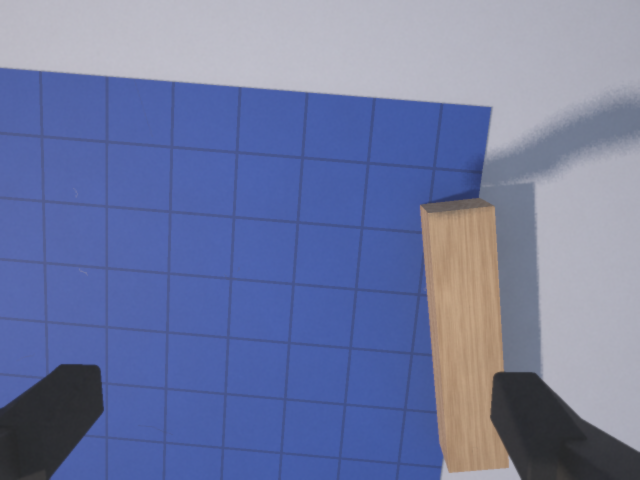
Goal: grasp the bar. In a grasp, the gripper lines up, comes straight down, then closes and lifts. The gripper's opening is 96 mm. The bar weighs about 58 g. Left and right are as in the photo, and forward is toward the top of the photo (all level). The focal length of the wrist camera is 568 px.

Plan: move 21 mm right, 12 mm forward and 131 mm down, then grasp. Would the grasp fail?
Yes
